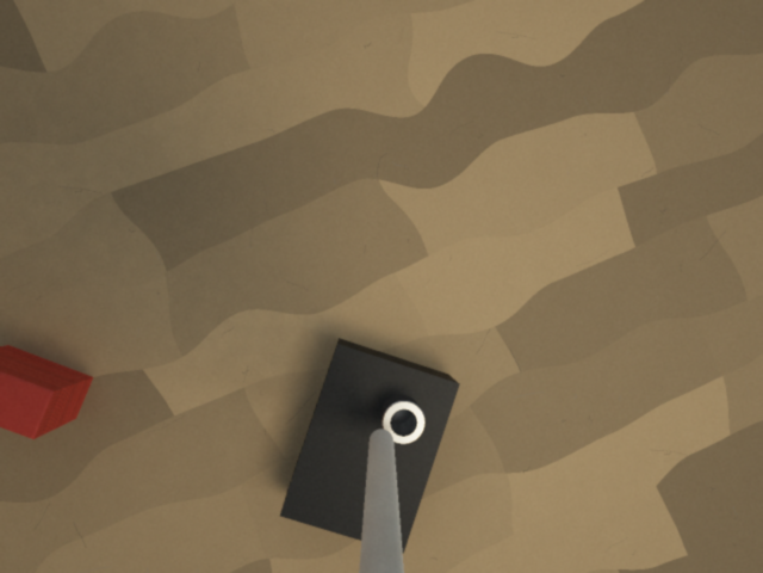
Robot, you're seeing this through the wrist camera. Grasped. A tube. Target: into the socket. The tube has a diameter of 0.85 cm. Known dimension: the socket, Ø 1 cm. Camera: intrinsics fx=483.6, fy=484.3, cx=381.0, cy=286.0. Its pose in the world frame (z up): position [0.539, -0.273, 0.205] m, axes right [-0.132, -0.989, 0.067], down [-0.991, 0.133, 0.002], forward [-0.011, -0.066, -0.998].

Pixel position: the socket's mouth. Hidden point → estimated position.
(403,422)
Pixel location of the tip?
(381,441)
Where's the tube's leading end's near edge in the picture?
(378,429)
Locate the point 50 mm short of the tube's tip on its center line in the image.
(381,506)
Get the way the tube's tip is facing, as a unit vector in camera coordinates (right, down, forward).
[0.00, 0.00, 1.00]
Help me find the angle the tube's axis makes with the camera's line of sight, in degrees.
18 degrees
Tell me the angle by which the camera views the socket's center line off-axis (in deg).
17 degrees
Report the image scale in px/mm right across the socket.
2.8
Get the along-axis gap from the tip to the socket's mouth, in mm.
5.5 mm
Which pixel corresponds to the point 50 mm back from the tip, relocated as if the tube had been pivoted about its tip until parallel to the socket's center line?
(395,506)
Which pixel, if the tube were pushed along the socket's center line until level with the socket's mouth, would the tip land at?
(380,436)
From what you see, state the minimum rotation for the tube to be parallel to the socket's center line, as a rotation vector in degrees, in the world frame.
[4, -1, 0]
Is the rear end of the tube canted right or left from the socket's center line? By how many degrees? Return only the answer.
Left, 4 degrees
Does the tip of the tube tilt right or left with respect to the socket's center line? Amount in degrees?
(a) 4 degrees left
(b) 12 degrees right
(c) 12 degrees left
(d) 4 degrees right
d
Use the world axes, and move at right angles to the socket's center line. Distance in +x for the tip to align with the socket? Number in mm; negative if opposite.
3.5
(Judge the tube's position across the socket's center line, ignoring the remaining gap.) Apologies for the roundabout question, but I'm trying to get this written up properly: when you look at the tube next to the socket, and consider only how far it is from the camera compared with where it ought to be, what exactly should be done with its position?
Move it closer to the camera
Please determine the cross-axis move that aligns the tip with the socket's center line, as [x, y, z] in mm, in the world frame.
[3.5, -9.0, 0.0]
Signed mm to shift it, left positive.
-9.5 mm
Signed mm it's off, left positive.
9.5 mm
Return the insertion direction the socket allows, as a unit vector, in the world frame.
[0.00, 0.00, -1.00]
